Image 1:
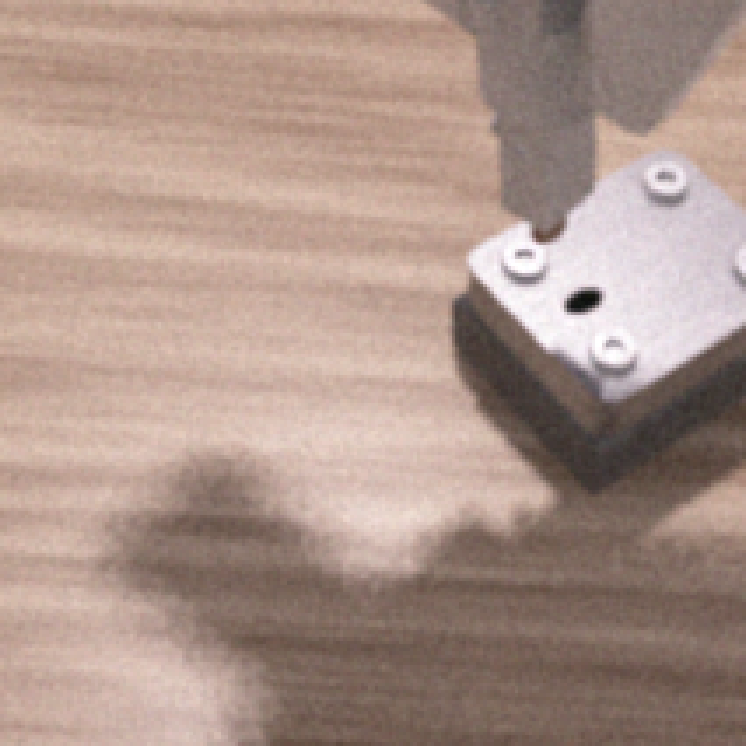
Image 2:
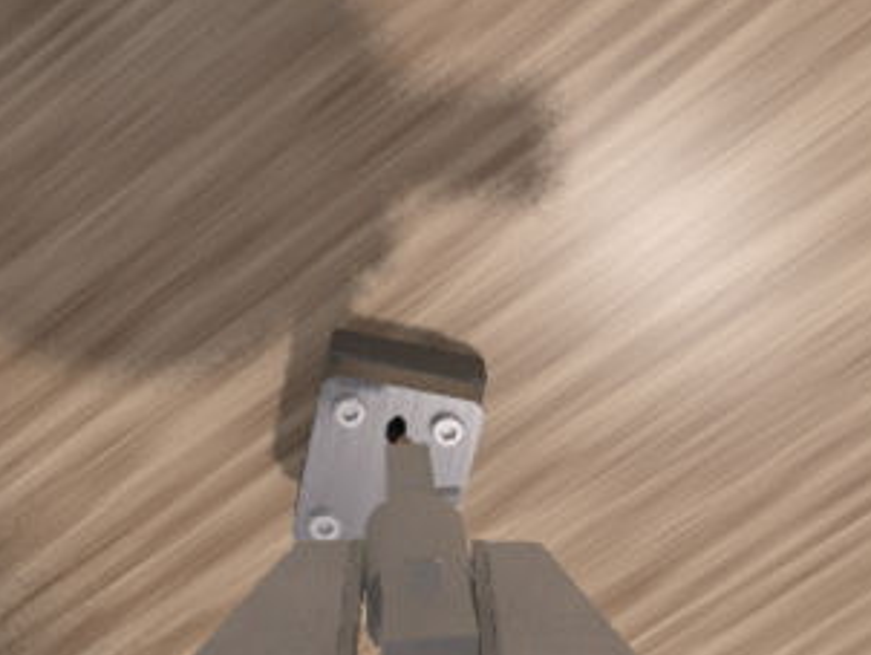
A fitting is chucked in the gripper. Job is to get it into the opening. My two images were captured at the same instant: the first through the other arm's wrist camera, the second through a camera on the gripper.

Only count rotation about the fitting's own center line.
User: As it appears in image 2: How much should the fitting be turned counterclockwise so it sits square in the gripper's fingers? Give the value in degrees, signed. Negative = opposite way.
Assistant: 0
